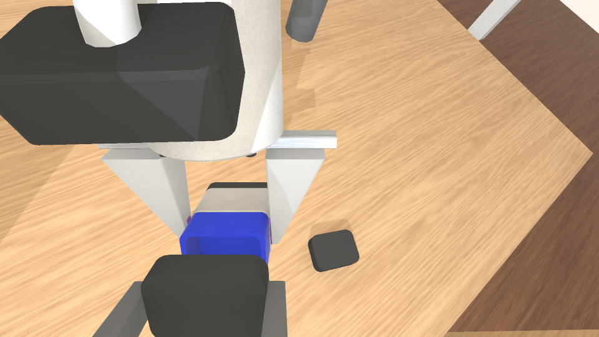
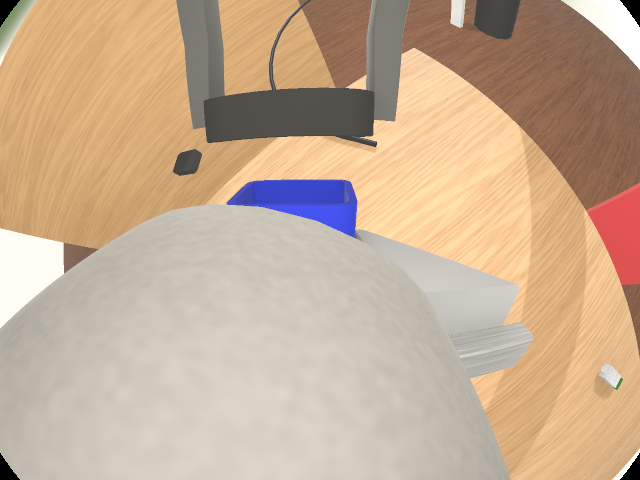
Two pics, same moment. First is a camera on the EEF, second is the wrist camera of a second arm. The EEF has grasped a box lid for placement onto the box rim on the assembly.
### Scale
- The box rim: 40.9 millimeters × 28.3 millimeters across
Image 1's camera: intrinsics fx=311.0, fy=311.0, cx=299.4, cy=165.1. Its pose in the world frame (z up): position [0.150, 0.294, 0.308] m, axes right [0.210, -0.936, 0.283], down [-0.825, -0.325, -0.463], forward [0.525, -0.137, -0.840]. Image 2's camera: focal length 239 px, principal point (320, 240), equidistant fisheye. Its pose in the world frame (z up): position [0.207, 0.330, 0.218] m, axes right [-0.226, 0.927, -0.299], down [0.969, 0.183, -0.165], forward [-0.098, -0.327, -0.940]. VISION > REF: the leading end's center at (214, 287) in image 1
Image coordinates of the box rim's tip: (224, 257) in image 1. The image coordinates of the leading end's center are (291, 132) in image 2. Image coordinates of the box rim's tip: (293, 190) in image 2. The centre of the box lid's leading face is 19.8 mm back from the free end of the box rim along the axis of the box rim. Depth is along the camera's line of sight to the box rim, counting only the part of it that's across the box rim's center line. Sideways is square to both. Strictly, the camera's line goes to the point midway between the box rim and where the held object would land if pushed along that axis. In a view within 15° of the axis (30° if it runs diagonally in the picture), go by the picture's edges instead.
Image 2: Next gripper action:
It's lined up and straight, so push it straight on.

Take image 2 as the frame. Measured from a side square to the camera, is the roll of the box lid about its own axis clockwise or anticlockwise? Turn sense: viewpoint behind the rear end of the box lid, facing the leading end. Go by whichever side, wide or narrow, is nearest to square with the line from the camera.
clockwise

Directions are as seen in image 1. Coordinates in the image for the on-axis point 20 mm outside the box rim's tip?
(213, 288)

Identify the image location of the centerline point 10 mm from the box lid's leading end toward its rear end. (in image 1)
(207, 306)

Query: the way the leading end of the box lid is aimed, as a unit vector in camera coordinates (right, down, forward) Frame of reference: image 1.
[-0.01, -0.37, 0.93]

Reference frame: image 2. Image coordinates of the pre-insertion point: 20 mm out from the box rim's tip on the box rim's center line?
(291, 131)

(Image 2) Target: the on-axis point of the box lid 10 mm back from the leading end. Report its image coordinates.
(291, 101)

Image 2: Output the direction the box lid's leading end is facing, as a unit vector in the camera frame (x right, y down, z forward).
[0.00, 0.87, 0.49]

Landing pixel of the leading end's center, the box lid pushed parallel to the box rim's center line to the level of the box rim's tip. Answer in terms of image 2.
(293, 190)

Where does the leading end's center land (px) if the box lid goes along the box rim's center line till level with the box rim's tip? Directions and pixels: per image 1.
(224, 257)
